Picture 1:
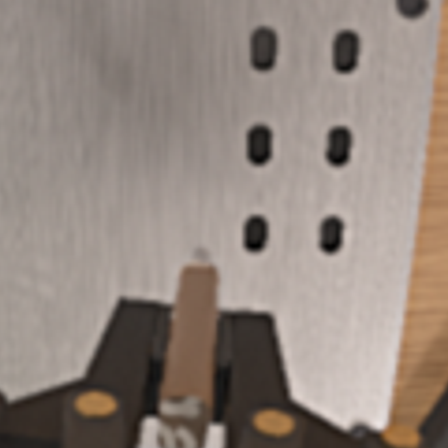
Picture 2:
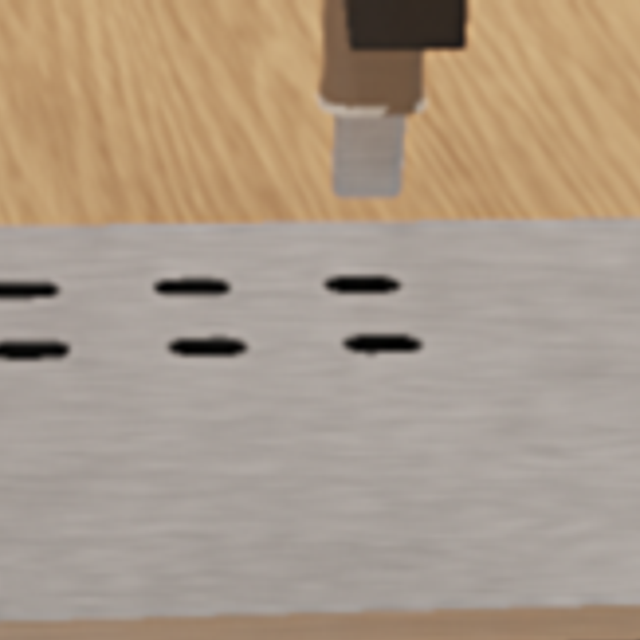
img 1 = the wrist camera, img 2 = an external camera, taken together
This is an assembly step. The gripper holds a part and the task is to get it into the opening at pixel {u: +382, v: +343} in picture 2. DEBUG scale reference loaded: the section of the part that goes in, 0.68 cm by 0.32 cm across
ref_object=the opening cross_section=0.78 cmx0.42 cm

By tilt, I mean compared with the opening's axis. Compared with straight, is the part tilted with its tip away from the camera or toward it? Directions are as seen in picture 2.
It's tilted with its tip away from the camera.
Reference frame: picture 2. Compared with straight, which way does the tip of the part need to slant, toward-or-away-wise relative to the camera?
Toward the camera
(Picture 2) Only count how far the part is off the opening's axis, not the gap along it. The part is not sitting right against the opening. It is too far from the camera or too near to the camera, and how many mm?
Too near to the camera, by 11.8 mm.
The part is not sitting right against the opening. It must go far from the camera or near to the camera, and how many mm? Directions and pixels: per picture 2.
Far from the camera, by 11.8 mm.
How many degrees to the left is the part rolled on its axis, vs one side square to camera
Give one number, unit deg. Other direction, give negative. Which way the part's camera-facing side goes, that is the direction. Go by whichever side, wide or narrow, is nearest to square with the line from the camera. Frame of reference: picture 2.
-5
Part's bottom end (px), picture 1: (200, 264)
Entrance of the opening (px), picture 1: (255, 234)
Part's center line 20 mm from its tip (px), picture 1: (194, 323)
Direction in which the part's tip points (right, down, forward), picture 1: [0.08, -0.52, 0.85]
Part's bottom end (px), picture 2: (366, 191)
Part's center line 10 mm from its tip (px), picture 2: (371, 94)
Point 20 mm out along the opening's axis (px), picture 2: (394, 157)
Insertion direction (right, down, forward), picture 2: [-0.04, 0.81, 0.58]
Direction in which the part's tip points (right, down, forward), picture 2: [-0.03, 0.76, 0.64]
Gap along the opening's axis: 21.2 mm
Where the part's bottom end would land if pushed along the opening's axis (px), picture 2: (354, 393)
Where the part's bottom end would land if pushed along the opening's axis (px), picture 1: (196, 212)
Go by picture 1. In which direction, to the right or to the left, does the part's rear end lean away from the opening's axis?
Left
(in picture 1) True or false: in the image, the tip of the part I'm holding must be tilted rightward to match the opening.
False
